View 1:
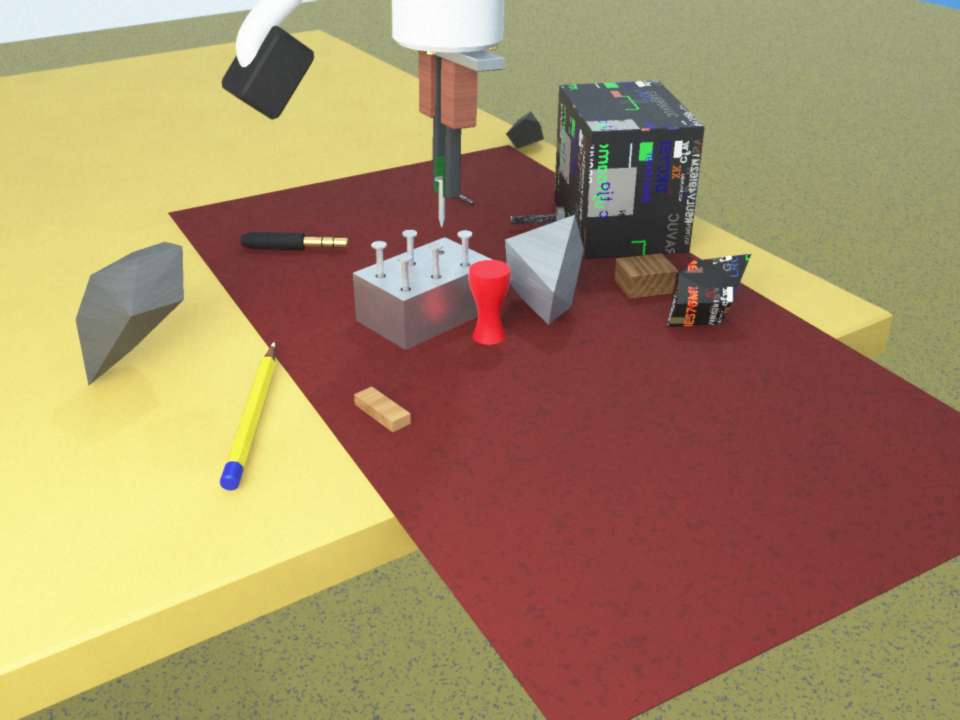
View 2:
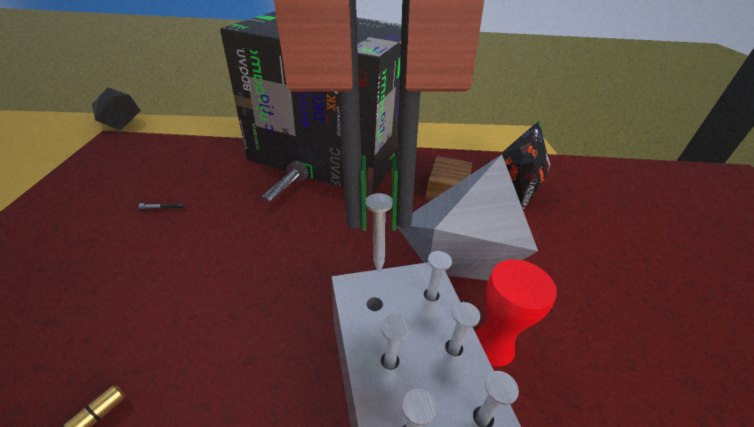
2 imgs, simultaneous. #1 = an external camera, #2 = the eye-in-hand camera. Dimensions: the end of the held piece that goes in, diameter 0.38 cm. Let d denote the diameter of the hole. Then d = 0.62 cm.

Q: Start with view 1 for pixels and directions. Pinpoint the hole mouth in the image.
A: [439, 252]
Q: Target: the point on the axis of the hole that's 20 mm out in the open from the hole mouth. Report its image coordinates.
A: [439, 221]
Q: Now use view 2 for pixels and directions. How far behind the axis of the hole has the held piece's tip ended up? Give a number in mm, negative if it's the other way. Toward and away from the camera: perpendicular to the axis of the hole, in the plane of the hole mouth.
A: 1
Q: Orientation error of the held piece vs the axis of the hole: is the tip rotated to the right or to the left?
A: Right
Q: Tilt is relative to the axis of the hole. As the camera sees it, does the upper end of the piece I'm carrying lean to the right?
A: No
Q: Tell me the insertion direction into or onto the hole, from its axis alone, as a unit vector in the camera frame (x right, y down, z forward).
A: [-0.06, 0.76, 0.64]
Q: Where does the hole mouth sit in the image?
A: [374, 304]
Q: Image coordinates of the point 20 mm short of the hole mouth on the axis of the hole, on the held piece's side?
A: [377, 268]
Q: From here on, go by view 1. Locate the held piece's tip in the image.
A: [441, 227]
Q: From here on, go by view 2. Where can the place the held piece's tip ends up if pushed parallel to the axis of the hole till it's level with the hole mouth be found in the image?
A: [376, 301]
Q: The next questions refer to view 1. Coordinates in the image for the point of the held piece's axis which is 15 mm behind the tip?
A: [441, 202]
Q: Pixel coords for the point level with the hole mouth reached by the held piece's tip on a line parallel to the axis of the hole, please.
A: [442, 252]
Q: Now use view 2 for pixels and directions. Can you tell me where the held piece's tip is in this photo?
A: [379, 272]
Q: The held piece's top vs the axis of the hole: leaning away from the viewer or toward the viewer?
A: Away
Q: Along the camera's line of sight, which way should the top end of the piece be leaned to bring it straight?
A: Toward the camera
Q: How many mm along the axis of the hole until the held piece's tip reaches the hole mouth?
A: 16 mm
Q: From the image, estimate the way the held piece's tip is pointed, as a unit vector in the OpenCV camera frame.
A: [0.00, 0.80, 0.60]
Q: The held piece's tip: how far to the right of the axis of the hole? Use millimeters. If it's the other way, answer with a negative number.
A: 1
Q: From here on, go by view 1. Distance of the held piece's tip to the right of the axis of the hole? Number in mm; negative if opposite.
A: 1
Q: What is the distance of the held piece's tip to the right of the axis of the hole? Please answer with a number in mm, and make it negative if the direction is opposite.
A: 1
